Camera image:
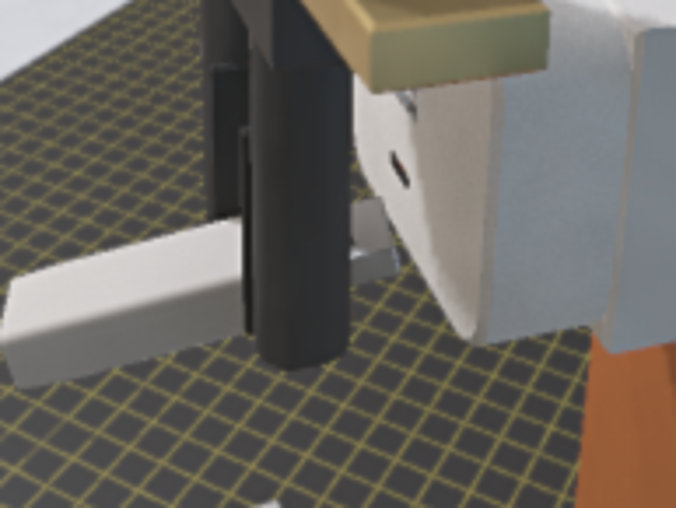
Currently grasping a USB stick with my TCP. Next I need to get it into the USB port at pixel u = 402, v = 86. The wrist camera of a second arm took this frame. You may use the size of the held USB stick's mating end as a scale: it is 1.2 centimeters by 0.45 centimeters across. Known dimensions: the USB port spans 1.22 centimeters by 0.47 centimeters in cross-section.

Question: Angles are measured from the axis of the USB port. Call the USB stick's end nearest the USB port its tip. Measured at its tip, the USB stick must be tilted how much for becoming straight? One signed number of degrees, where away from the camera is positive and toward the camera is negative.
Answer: +18°
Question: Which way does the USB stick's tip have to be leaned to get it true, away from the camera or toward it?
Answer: Away
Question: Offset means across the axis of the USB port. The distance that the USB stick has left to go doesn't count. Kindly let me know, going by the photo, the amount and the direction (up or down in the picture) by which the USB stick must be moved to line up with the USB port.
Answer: Up, 20.1 mm
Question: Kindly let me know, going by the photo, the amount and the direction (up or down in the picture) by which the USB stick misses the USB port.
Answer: Down, 20.1 mm
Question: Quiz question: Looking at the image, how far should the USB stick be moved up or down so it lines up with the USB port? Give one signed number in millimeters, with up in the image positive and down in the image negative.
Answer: +20.1 mm
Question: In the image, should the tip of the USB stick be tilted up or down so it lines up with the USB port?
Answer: down
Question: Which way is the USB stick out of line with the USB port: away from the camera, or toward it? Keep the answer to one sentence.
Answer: It is out of line toward the camera.
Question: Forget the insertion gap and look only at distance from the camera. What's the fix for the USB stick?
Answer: Move it away from the camera.
